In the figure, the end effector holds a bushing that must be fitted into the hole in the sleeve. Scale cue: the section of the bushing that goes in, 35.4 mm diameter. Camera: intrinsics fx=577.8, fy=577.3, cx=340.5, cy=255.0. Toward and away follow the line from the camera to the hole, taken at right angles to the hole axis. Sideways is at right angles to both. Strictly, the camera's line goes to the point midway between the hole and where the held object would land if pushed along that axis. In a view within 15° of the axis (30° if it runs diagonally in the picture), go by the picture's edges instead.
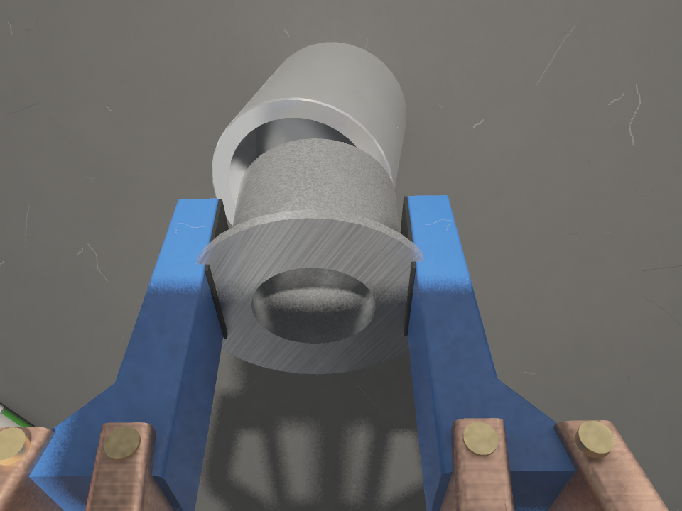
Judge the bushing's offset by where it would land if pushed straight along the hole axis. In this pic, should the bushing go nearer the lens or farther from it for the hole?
Farther
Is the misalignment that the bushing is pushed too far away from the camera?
No
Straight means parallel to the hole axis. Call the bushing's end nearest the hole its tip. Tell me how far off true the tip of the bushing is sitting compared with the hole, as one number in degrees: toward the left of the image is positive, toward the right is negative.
14°
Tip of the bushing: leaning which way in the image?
Left
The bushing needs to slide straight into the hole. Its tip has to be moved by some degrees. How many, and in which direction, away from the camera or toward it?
9 degrees, away from the camera.
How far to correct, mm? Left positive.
4.8 mm
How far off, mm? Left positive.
-4.8 mm
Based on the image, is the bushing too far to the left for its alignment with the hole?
No
